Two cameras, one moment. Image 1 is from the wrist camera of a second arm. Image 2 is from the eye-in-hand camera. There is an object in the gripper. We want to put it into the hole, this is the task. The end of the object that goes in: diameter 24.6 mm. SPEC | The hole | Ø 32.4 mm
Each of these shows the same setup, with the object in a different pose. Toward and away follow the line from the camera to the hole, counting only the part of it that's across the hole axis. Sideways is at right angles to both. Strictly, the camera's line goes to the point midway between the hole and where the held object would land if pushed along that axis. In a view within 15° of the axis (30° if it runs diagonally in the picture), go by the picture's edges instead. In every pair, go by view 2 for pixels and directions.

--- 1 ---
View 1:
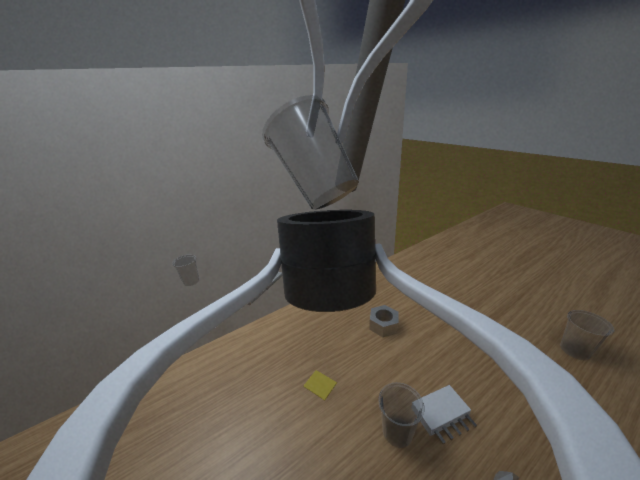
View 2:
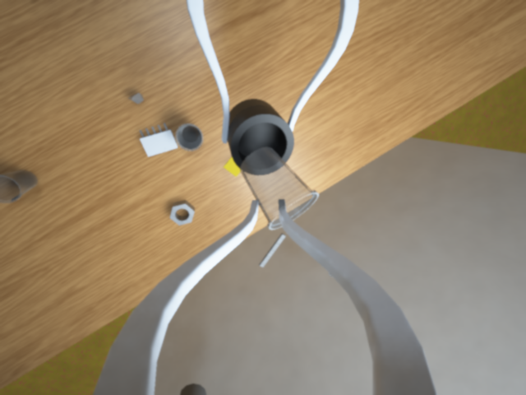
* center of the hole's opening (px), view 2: (263, 147)
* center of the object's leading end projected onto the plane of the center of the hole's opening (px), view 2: (254, 155)

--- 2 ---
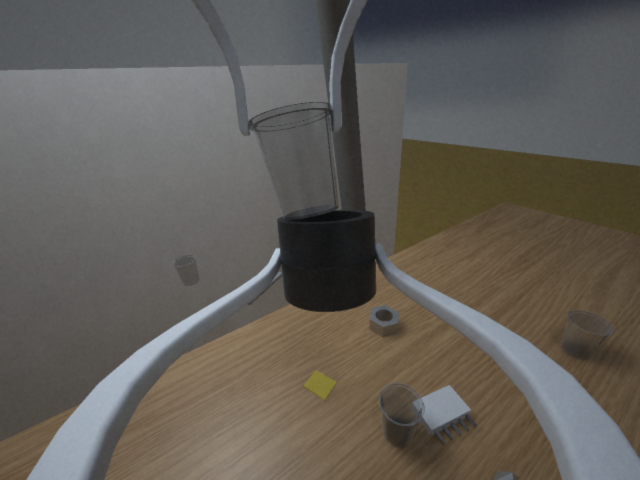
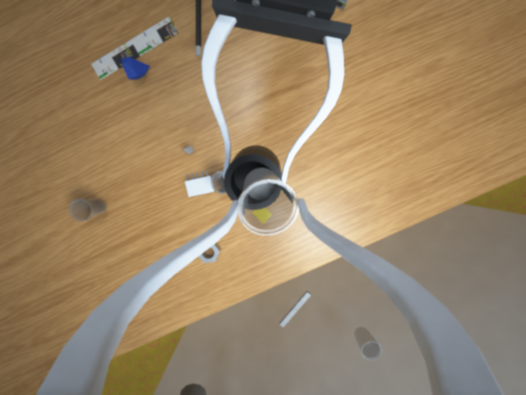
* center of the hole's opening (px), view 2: (253, 183)
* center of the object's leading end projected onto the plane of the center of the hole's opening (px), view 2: (261, 183)
